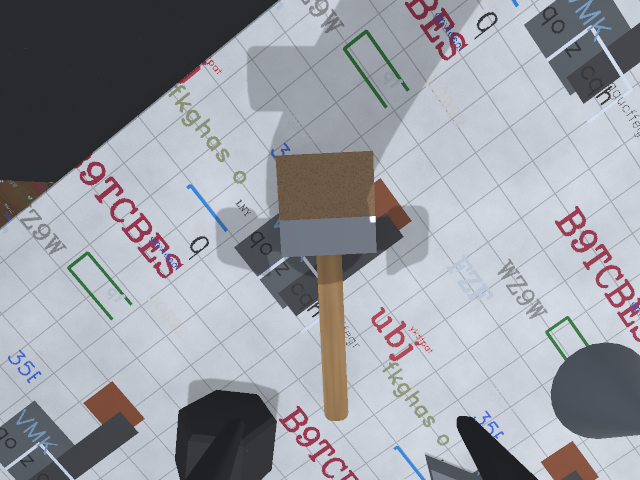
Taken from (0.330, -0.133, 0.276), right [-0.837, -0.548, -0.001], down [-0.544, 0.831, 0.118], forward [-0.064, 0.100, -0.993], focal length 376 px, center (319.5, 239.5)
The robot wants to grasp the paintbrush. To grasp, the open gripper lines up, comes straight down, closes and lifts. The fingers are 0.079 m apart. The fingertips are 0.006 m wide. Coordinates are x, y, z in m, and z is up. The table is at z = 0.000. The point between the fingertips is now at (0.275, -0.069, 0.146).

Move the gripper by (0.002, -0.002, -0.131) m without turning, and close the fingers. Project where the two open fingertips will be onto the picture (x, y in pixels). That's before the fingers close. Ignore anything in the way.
(279, 310) and (389, 309)

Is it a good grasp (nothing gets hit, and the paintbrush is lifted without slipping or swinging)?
No

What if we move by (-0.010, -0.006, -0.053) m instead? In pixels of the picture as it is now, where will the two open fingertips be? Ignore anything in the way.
(286, 362) and (441, 361)
